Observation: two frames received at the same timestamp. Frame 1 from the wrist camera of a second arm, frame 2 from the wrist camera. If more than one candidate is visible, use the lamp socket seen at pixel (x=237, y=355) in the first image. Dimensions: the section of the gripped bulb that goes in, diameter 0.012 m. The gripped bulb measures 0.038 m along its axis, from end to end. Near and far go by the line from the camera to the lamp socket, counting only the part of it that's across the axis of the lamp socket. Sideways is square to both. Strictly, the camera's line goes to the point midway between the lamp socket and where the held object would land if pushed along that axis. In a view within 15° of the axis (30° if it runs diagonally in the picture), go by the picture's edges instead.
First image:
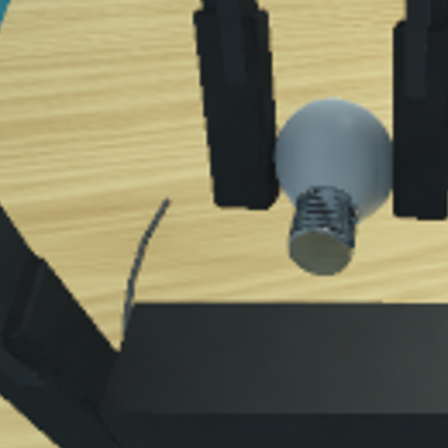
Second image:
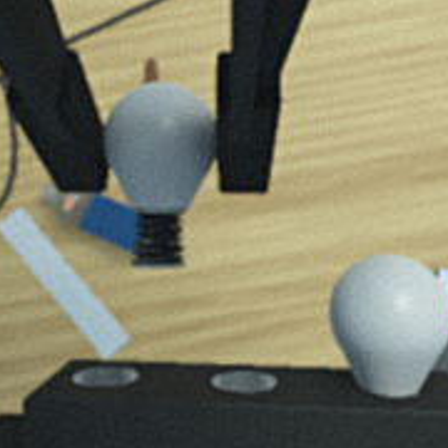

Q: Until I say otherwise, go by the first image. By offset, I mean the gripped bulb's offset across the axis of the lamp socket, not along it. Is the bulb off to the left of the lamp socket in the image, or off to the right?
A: It's off to the right.
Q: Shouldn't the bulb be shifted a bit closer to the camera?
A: No
